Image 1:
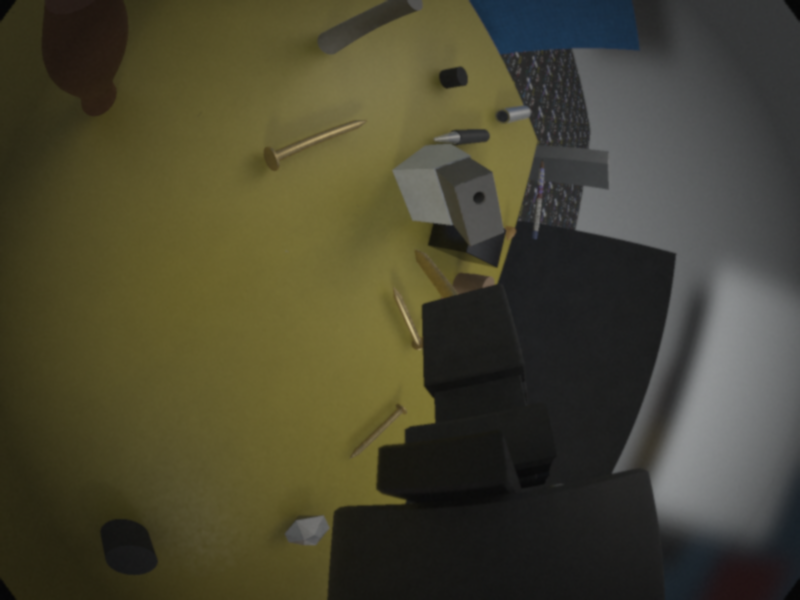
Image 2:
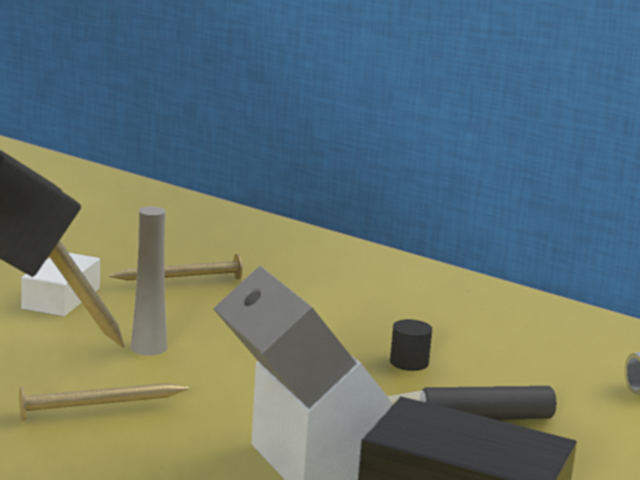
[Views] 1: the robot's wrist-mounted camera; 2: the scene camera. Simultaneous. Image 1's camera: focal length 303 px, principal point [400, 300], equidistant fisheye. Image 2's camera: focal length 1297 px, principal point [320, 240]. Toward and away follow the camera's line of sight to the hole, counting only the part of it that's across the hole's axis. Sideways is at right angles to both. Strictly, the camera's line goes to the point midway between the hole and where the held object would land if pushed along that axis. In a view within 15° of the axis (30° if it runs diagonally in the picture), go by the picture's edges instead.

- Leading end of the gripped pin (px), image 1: [415, 249]
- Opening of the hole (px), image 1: [479, 198]
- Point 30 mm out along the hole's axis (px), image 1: [507, 223]
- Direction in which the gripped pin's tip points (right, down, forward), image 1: [-0.31, -0.58, 0.75]
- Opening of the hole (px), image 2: [251, 297]
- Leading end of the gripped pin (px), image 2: [123, 346]
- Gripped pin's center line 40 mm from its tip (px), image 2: [59, 256]
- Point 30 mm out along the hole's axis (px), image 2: [202, 238]
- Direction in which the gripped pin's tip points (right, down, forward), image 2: [0.41, 0.74, 0.53]
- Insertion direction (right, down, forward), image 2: [0.50, 0.67, 0.55]
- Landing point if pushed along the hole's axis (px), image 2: [159, 384]
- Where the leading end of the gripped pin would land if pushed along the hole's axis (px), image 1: [405, 229]
